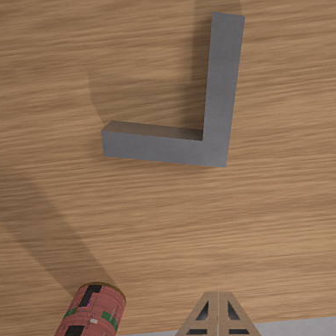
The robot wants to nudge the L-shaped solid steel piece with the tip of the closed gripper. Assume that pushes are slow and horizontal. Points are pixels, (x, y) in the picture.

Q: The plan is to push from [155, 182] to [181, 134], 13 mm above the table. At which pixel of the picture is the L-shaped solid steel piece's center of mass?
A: [191, 116]

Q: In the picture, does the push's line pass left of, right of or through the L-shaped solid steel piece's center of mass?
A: Through it

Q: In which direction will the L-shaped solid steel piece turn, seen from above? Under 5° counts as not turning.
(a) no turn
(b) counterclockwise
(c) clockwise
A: a
